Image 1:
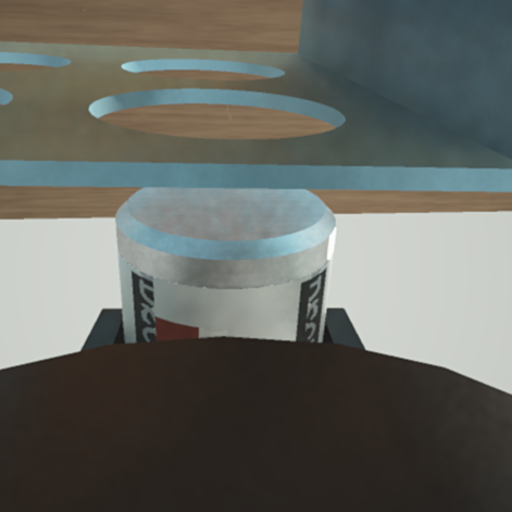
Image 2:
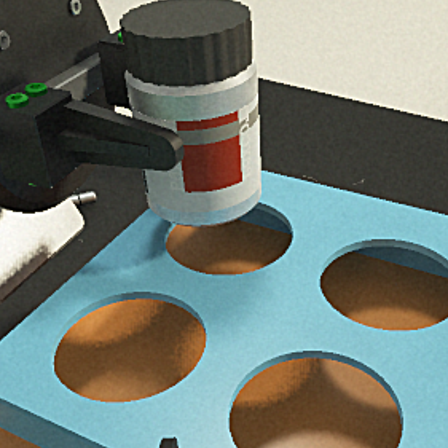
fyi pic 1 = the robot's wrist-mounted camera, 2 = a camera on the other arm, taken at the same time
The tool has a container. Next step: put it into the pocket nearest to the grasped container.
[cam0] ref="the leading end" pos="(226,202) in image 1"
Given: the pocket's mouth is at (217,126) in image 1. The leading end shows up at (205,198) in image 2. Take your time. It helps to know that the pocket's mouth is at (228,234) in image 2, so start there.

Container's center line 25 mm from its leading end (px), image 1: (223,328)
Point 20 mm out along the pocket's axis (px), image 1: (214,233)
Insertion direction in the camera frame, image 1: [0.04, -0.88, -0.47]
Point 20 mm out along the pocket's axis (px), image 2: (224,180)
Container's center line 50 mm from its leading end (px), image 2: (187,37)
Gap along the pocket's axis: 10.6 mm
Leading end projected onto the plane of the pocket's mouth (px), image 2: (207,225)
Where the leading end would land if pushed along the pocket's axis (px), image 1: (229,138)

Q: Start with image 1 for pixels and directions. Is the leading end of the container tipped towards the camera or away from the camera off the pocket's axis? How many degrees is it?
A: Away, 1 degree

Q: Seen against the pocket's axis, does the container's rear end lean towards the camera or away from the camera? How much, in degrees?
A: Towards, 1 degree

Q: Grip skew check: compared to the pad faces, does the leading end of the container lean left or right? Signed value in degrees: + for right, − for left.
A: 1

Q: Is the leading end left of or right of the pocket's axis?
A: Right

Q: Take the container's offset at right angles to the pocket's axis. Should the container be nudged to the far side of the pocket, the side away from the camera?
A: Yes

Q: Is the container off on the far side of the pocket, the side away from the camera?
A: No

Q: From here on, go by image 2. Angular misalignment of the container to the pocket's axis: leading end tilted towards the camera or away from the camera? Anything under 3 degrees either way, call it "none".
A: none

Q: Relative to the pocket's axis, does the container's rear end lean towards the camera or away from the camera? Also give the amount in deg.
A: Away, 1 degree
